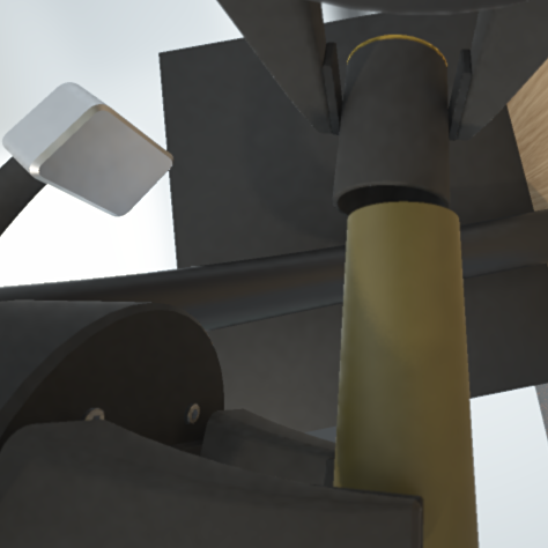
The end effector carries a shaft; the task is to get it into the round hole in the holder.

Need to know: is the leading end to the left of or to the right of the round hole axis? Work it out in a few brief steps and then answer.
Leading end at (403, 221), round hole at (391, 207)
Gap along the axis ≈ 5.4 mm
Pushed straight in, it lands at (403, 202)
Its miss has a component of 12.4 px to the right
Scale that way ≈ 3.73 px/mm
Offset = 12.4 / 3.73 = 3.3 mm
Answer: Right
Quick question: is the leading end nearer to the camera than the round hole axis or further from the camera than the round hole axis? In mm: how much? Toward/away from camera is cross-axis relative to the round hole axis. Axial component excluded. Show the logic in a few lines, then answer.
Leading end at (403, 221), round hole at (391, 207)
Gap along the axis ≈ 5.4 mm
Pushed straight in, it lands at (403, 202)
Its miss has a component of 5.0 px nearer to the camera
Scale that way ≈ 1.38 px/mm
Offset = 5.0 / 1.38 = 3.6 mm
Answer: 3.6 mm nearer
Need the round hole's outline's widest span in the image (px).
108
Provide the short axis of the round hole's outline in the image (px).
39
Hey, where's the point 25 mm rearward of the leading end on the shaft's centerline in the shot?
(403, 323)
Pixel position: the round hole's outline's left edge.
(337, 205)
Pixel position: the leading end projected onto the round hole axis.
(390, 225)
